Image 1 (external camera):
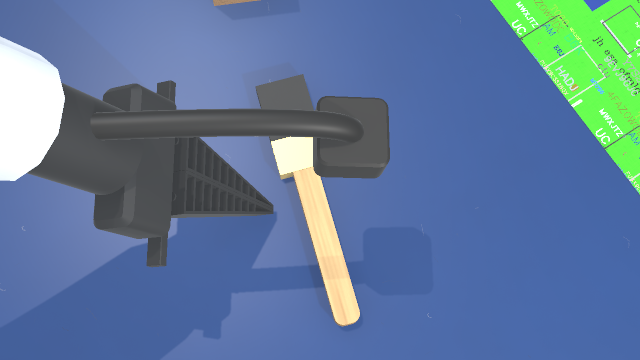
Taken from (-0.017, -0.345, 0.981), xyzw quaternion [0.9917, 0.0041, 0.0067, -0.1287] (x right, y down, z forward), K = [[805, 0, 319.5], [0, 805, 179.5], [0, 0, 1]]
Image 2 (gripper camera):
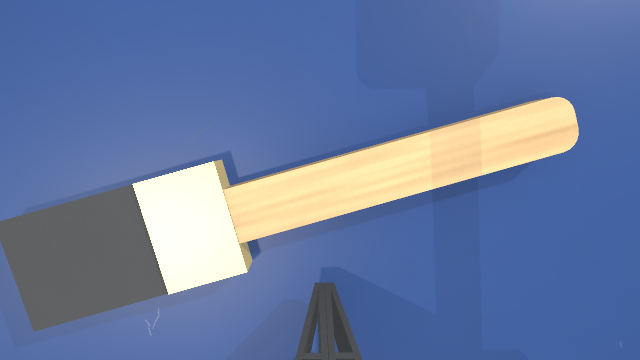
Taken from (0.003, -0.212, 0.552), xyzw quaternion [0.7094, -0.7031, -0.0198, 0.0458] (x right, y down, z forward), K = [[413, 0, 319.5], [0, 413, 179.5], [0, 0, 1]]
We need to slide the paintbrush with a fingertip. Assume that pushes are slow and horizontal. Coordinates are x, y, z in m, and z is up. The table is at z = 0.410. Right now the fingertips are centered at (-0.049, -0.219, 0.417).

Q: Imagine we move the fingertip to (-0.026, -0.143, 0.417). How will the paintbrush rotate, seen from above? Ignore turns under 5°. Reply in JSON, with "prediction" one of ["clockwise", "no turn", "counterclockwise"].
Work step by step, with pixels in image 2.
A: The push goes from (323, 297) to (92, 230).
In image 2, it goes mostly left.
The center of mass is at (253, 208).
The push's line passes below the center of mass.
Pushing left, below the center of mass, turns it clockwise.
Answer: {"prediction": "clockwise"}
